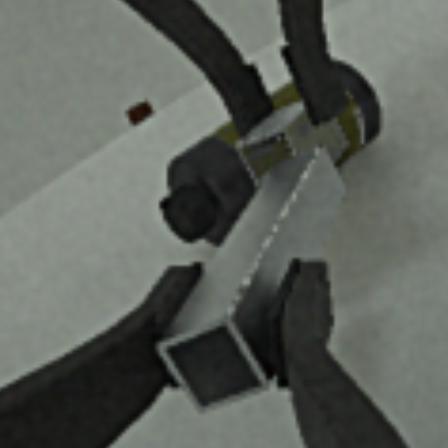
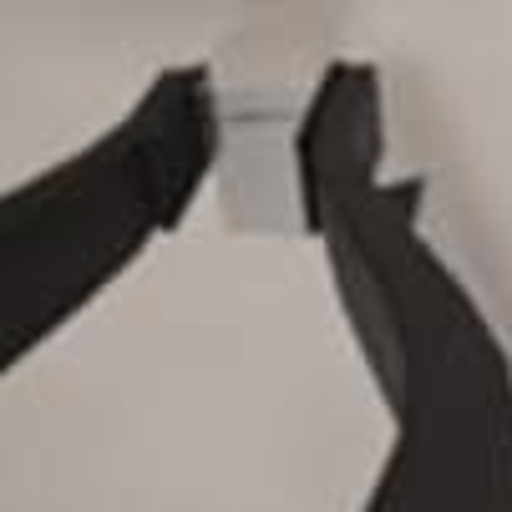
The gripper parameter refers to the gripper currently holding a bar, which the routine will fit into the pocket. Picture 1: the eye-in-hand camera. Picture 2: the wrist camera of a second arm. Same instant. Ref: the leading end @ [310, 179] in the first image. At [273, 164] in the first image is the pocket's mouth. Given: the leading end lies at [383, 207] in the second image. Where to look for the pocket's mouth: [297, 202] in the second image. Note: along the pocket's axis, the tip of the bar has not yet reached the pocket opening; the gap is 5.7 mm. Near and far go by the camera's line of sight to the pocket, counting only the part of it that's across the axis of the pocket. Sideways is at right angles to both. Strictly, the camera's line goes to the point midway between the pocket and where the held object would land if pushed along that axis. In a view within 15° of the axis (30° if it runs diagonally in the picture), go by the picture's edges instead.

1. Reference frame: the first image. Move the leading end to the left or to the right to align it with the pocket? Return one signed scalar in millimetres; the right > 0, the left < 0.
-10.1

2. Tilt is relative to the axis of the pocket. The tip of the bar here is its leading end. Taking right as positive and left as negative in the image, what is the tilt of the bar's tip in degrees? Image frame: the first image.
-5°

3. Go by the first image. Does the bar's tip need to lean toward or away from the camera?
It needs to lean toward the camera.

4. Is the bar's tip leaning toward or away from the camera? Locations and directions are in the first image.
It's leaning away from the camera.

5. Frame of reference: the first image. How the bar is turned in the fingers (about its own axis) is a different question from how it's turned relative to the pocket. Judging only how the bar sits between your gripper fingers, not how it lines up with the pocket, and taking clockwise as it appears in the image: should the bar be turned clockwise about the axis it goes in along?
Yes
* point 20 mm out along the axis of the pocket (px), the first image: [240, 197]
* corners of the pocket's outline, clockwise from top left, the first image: [240, 149], [282, 132], [307, 180], [265, 195]
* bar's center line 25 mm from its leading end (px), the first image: [292, 212]
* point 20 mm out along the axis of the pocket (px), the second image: [315, 297]
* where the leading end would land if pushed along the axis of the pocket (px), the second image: [380, 179]
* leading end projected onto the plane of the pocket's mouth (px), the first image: [319, 170]
